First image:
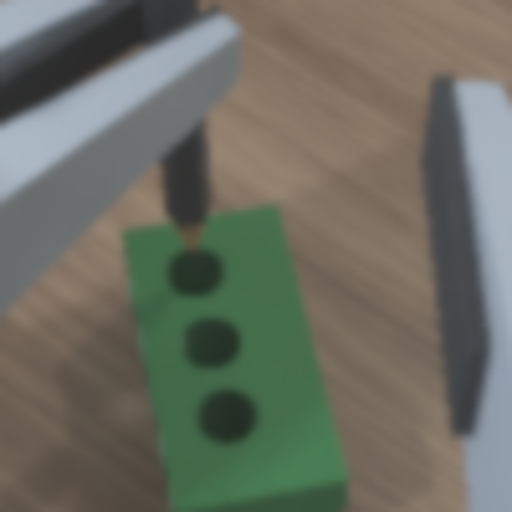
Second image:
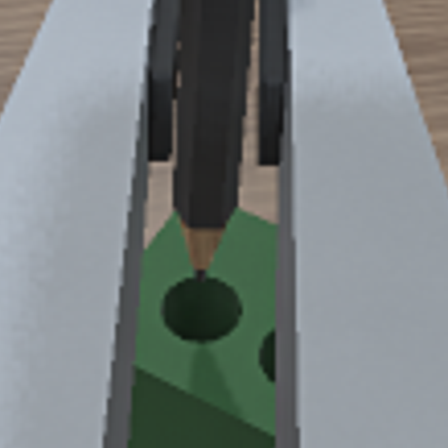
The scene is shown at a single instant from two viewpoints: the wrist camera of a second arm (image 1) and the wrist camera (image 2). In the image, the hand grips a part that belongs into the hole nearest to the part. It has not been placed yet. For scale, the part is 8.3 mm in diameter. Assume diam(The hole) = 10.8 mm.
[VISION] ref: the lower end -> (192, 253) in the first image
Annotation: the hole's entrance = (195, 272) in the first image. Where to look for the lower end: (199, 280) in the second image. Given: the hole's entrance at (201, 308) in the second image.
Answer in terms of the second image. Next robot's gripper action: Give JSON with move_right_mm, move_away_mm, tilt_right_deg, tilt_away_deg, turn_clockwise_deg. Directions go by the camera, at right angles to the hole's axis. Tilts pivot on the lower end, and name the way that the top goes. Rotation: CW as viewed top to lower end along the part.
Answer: {"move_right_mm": 0.4, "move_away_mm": 0.0, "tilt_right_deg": -1, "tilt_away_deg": 1, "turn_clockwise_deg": 0}
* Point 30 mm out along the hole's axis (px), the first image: (188, 177)
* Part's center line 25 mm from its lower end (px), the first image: (186, 176)
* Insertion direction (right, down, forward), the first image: [0.00, 0.63, 0.78]
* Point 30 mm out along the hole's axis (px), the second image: (207, 151)
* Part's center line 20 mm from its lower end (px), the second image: (206, 177)
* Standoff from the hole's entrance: 5.9 mm
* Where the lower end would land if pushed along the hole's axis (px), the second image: (198, 308)
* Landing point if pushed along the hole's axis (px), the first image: (194, 270)
